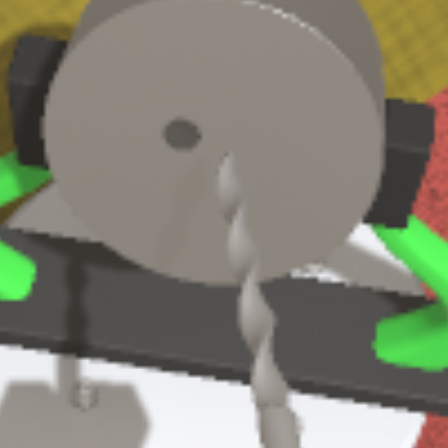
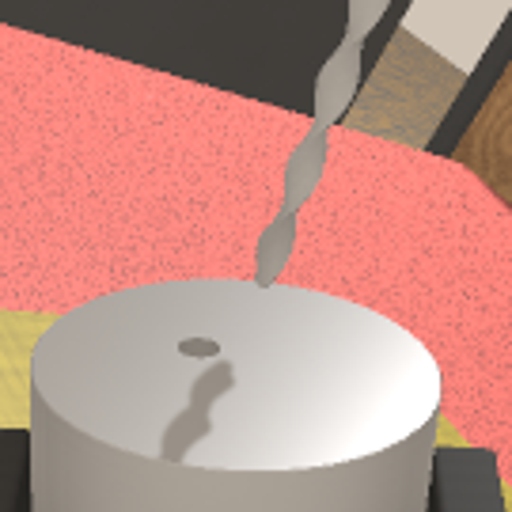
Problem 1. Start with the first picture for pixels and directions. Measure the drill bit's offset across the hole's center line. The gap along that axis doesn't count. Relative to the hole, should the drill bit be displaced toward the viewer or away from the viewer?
Away from the viewer

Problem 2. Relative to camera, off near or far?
Near

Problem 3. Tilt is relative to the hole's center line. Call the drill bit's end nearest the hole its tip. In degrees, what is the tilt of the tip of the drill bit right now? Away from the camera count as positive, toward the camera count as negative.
-8°

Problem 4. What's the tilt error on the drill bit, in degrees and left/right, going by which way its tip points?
15° left

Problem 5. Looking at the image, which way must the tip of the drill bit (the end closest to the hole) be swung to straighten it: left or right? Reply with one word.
right

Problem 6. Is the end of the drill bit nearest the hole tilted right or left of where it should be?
left

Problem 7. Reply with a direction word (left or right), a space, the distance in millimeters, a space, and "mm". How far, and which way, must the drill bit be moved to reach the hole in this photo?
left 5.9 mm

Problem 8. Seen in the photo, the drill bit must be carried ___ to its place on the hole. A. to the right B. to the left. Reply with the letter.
B

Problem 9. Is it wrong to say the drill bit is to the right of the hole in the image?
No
